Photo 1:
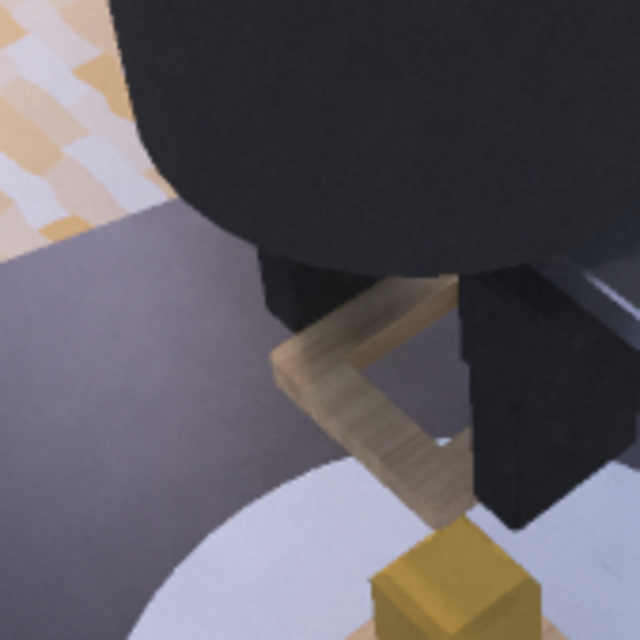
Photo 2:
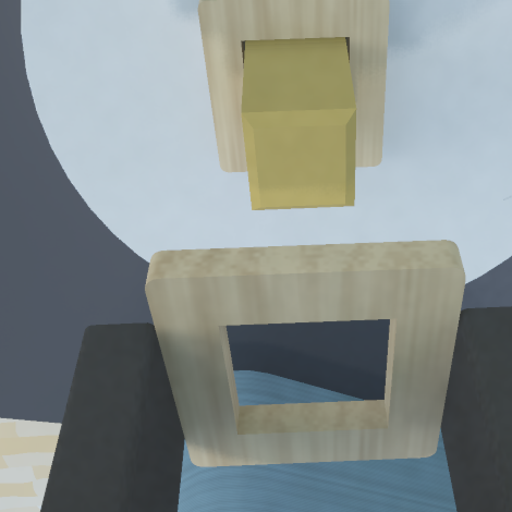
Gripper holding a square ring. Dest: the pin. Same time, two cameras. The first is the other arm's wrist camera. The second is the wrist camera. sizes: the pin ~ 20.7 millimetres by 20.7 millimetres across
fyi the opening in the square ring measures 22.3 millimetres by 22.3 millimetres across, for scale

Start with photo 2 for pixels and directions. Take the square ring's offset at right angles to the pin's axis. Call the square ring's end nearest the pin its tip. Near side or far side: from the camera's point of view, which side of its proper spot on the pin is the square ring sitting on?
Near side

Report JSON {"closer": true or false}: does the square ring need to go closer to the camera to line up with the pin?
{"closer": false}
